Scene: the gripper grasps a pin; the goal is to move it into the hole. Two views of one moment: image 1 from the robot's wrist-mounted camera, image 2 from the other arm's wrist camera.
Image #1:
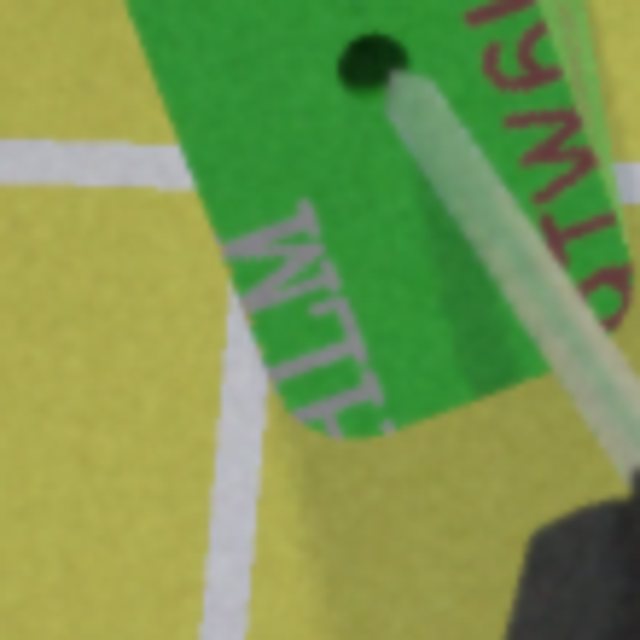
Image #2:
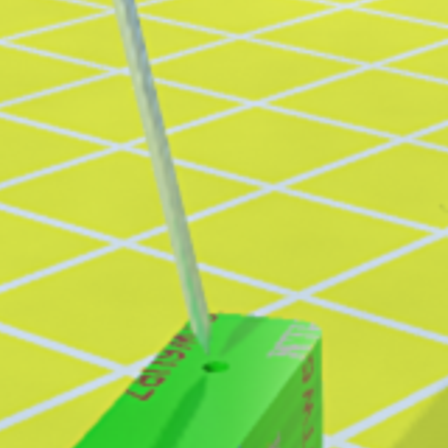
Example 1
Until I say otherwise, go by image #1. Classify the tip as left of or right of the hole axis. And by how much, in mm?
Right, 0.7 mm
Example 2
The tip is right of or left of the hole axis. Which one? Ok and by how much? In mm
Right, 0.7 mm
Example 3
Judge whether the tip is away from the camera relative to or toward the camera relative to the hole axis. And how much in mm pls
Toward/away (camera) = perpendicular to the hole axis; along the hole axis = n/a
Toward, 0.2 mm
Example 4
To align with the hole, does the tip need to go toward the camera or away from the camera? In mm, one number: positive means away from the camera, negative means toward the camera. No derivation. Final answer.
0.2
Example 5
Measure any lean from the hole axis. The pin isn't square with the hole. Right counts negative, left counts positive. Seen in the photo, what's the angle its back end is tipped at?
-12°
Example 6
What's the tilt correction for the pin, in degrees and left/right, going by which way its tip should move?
12° right
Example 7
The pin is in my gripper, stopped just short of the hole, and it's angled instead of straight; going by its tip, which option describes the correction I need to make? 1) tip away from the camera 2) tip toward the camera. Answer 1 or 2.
2
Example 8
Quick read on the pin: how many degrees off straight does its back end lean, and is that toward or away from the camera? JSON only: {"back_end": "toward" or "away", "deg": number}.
{"back_end": "toward", "deg": 2}
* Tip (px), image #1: x=393, y=74
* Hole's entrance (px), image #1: x=373, y=67
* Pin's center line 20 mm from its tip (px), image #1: x=537, y=288
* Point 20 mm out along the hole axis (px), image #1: x=386, y=319
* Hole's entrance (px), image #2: x=215, y=367
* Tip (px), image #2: x=208, y=355
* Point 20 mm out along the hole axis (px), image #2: x=209, y=167
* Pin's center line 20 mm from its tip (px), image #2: x=160, y=154
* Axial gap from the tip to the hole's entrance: 1.1 mm
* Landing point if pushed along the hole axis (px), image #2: x=208, y=366
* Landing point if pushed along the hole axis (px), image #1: x=392, y=61
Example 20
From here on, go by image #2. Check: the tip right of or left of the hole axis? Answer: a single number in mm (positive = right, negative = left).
-0.7
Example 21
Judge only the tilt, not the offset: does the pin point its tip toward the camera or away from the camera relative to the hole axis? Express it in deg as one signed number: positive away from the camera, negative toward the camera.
-5
